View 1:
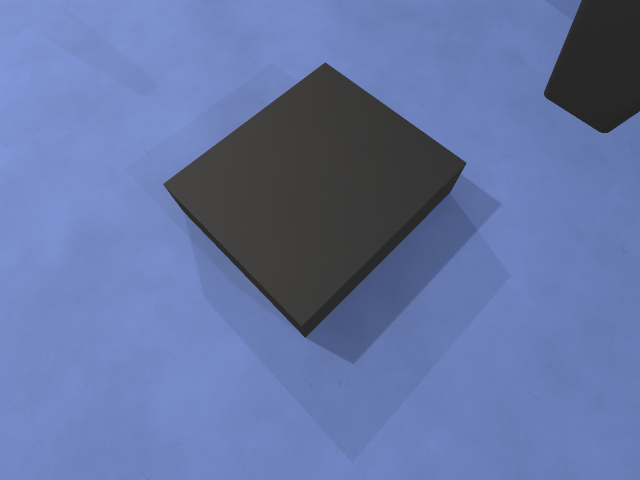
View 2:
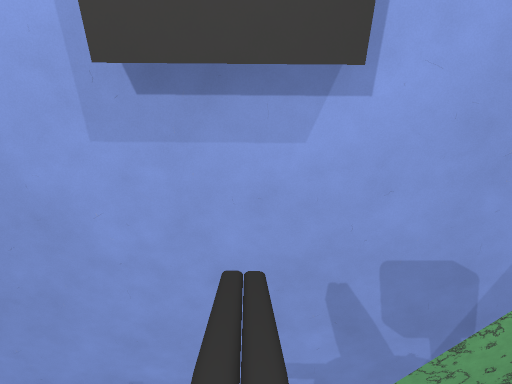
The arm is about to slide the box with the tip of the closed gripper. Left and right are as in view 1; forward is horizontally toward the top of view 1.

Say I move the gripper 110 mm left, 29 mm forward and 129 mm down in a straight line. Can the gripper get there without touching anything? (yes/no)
no
